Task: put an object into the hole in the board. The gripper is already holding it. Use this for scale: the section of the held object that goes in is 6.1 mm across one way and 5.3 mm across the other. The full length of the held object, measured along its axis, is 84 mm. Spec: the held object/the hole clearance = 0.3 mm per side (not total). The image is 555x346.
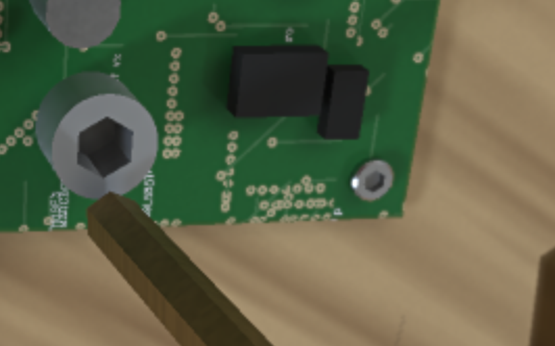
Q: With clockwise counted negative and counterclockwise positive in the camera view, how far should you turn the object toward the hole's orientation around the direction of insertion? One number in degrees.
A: -6°

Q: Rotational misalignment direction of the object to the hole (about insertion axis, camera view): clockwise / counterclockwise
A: counterclockwise

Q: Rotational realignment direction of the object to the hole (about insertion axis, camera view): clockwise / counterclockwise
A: clockwise

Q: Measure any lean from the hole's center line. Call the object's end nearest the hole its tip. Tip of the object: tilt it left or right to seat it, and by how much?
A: Right by 4°

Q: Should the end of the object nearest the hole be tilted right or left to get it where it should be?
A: right

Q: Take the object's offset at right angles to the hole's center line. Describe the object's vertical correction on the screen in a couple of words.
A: Move it up

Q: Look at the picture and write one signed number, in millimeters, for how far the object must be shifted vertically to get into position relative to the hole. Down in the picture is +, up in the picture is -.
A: -7 mm

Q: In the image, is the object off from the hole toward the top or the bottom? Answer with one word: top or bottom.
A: bottom
